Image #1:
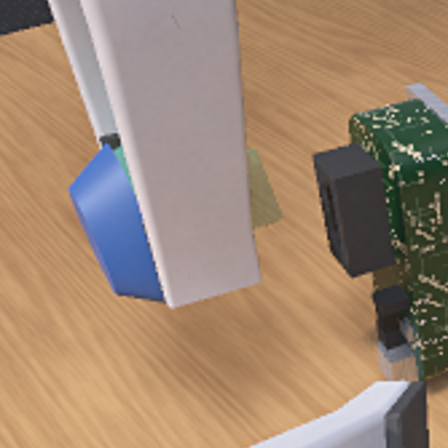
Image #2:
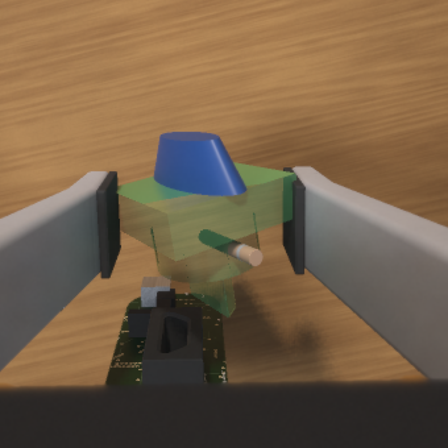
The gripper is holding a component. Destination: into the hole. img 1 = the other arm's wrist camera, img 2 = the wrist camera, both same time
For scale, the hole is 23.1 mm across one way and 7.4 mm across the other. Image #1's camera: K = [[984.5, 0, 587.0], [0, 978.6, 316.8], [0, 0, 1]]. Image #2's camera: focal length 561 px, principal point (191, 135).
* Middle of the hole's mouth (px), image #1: (331, 217)
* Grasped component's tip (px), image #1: (267, 184)
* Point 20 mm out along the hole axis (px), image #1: (260, 238)
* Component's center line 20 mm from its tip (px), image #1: (196, 207)
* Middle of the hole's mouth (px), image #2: (174, 330)
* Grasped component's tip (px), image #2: (216, 302)
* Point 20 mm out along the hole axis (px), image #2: (172, 265)
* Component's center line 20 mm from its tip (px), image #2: (204, 233)
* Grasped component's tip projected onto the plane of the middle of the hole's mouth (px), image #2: (216, 344)
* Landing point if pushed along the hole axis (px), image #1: (310, 172)
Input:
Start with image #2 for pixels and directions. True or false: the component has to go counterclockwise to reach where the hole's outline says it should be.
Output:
False.
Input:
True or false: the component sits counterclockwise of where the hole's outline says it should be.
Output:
True.
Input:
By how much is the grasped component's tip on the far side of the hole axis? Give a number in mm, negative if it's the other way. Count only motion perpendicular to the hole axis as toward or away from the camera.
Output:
-8.8
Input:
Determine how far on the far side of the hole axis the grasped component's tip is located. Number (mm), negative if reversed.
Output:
-8.8
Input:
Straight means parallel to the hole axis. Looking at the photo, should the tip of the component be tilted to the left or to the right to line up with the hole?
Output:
To the left.
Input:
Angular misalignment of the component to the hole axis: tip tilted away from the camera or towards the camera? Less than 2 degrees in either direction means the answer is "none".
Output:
none
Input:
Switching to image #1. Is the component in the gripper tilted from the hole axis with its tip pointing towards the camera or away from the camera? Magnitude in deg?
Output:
7 degrees away
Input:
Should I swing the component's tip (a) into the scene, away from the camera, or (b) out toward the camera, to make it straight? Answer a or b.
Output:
b
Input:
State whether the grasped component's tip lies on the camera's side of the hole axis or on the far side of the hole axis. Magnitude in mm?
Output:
5.9 mm to the far side
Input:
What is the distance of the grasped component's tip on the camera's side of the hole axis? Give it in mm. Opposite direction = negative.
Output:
-5.9
